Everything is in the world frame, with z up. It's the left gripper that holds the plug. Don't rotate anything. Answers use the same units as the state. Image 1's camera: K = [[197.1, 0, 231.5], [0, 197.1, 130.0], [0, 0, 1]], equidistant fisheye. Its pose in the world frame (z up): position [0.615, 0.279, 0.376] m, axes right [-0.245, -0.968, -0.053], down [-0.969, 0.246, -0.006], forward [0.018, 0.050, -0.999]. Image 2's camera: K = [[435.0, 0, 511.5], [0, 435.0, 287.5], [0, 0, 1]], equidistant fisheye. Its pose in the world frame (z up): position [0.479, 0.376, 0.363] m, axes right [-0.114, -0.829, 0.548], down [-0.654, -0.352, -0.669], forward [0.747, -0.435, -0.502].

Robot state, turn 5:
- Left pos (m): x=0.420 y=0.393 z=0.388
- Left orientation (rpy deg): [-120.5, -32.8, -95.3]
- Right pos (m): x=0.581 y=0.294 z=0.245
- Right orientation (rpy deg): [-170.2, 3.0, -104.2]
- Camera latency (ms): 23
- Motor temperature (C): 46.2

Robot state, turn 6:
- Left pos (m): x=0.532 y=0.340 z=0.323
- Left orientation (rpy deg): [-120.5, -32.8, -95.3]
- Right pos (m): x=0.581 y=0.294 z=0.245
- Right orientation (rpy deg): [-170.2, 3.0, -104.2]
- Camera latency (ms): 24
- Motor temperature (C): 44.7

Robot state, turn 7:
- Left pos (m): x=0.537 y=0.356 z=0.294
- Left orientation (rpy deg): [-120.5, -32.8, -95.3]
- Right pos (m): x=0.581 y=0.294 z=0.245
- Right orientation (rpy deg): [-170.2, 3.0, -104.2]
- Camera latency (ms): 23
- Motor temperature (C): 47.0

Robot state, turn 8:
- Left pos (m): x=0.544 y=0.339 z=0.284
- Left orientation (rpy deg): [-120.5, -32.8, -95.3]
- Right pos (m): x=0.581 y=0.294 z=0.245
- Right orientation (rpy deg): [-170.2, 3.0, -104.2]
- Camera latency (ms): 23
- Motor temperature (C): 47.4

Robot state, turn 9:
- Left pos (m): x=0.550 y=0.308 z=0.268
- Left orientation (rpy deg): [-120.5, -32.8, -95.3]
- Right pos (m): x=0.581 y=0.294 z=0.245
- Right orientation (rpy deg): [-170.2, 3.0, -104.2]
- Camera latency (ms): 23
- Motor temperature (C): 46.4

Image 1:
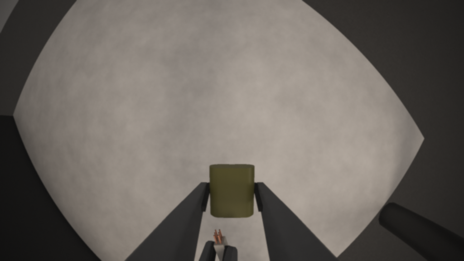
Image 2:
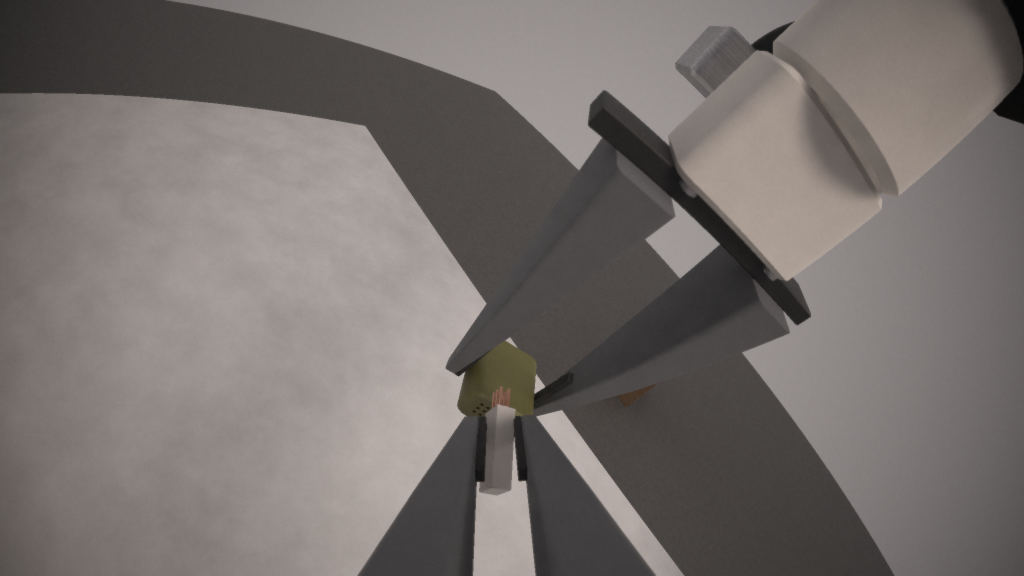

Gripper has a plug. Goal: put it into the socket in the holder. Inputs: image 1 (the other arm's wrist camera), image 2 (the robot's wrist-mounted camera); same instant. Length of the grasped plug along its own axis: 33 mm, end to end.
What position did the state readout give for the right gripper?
x=0.581 y=0.294 z=0.245
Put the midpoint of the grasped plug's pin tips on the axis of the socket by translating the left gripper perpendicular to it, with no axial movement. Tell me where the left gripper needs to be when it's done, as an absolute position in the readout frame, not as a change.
x=0.550 y=0.306 z=0.250
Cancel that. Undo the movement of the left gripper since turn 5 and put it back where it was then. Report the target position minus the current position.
x=-0.130 y=0.085 z=0.120
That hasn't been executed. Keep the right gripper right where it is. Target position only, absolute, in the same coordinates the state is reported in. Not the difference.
x=0.581 y=0.294 z=0.245
